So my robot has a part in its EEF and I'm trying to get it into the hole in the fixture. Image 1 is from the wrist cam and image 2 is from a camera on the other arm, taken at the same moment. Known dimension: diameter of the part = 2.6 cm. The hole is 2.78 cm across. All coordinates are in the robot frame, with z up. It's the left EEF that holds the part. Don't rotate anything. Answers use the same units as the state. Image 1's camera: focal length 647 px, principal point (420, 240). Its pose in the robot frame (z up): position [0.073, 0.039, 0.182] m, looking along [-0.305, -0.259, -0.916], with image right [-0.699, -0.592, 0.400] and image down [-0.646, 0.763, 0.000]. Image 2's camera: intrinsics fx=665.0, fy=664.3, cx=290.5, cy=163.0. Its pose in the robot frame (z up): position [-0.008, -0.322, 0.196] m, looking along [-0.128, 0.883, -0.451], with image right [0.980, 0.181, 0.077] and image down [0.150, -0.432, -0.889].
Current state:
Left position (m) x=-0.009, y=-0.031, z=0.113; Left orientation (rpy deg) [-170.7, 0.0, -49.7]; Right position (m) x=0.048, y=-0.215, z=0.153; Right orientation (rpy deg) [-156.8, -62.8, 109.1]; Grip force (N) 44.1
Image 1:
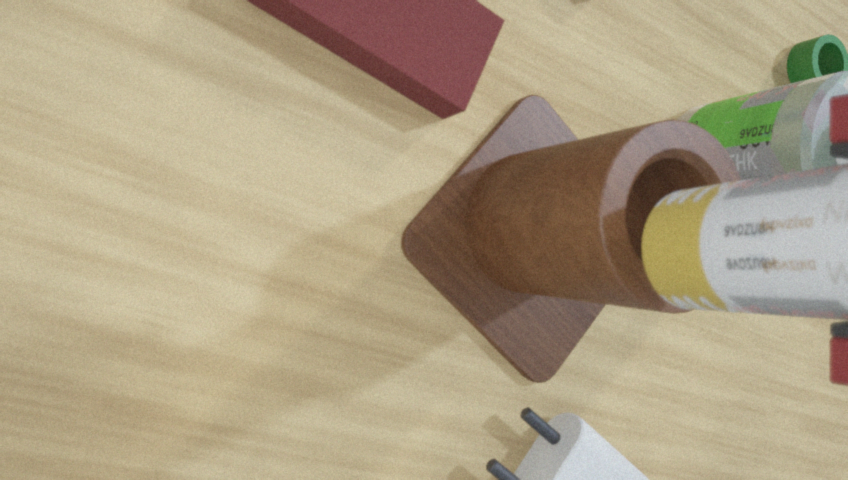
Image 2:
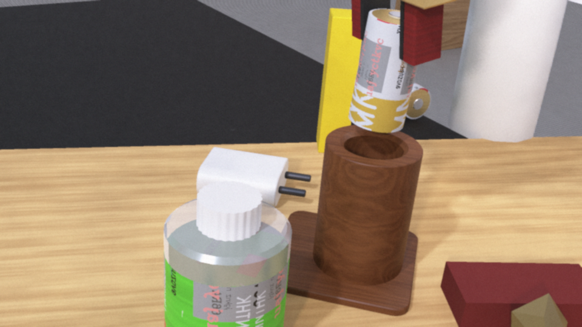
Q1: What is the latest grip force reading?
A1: 44.1 N

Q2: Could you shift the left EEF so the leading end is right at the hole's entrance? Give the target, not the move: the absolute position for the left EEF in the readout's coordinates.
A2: x=-0.008, y=-0.040, z=0.105

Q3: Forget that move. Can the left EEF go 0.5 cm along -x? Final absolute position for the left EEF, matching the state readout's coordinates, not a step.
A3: x=-0.014, y=-0.031, z=0.113
